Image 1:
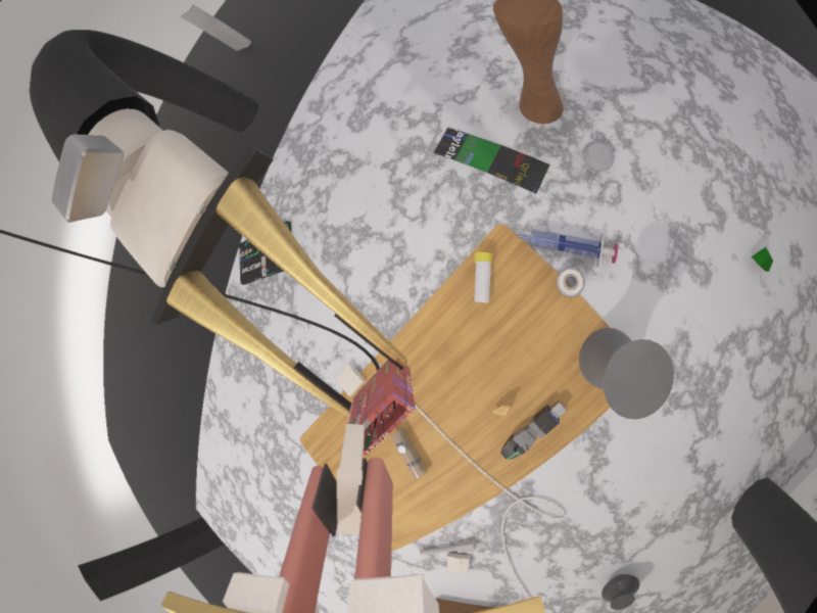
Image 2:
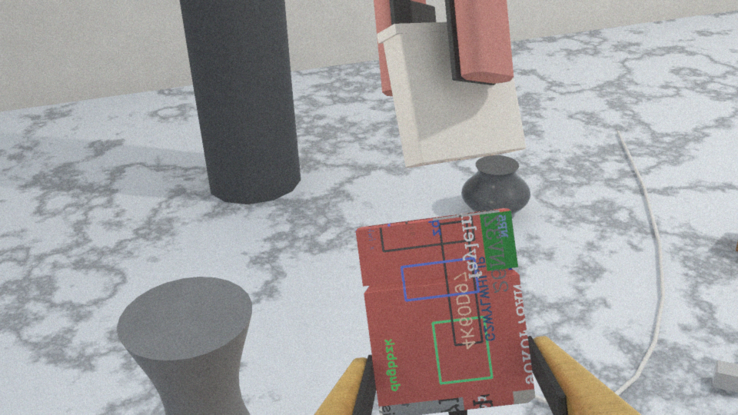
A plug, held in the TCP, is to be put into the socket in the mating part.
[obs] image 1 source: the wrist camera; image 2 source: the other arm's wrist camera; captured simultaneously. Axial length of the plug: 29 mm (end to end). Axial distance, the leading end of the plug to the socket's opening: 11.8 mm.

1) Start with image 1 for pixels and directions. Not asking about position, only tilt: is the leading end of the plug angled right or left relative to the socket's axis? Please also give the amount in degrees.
1° left
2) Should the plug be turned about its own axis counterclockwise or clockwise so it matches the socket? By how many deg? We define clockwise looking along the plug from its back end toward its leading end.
34° clockwise
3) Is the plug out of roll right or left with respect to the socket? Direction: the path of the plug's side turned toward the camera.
left
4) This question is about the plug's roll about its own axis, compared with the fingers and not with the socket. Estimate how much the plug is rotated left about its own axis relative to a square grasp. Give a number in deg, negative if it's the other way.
-21
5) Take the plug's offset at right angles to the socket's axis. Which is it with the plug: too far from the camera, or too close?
Too far from the camera, 5.6 mm.
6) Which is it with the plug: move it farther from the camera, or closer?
Move it closer to the camera, 5.6 mm.
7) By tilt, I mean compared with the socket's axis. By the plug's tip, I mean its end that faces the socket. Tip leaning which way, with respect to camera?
Away from the camera.
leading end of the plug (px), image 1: (354, 453)
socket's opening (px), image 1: (378, 427)
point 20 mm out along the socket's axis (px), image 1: (376, 459)
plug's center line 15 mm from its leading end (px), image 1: (351, 479)
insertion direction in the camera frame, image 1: [-0.02, -0.25, 0.97]
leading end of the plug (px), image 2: (467, 158)
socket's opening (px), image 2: (432, 218)
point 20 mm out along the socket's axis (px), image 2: (420, 127)
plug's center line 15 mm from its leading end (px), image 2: (455, 89)
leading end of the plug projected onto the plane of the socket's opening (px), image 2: (475, 213)
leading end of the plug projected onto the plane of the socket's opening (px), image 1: (356, 435)
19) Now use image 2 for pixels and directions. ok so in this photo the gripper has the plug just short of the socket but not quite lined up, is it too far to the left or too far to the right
too far to the right
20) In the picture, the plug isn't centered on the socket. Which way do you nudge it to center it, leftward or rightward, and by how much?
Leftward, 9.3 mm
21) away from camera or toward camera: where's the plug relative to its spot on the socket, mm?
toward camera, 3.7 mm
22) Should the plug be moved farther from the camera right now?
Yes
